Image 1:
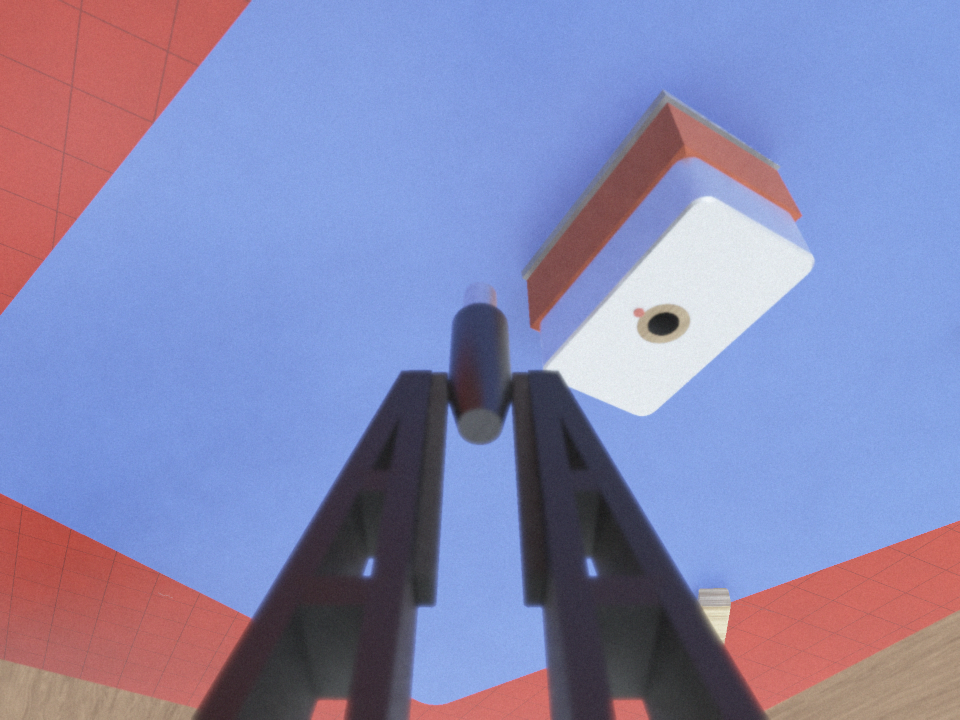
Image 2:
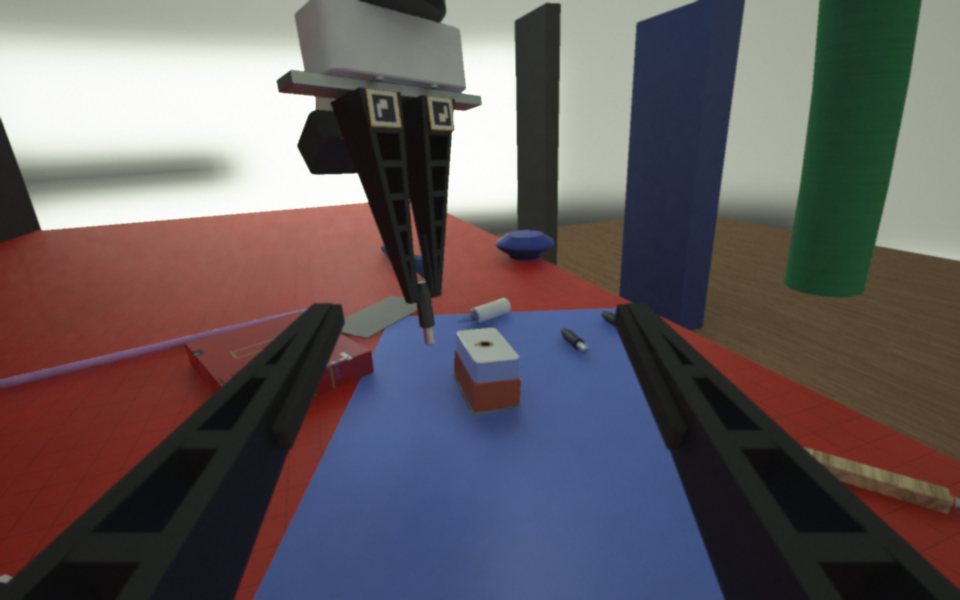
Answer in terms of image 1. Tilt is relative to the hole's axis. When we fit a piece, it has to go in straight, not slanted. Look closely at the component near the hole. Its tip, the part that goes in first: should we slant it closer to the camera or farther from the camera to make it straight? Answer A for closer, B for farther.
A

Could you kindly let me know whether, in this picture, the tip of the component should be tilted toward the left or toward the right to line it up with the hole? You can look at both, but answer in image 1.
The tip should be tilted toward the right.

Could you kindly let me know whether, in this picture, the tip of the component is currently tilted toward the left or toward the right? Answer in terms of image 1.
The tip is tilted toward the left.

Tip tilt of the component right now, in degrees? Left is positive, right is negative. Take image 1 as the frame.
+2°

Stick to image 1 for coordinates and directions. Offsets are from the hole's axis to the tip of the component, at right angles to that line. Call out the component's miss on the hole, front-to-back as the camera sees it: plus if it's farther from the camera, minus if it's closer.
-18.2 mm

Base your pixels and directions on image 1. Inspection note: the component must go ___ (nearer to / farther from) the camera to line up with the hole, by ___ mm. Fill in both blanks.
Farther from, 18.2 mm

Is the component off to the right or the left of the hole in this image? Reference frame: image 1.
The left

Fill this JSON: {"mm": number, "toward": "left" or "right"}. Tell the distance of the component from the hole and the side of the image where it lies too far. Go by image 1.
{"mm": 30.6, "toward": "left"}
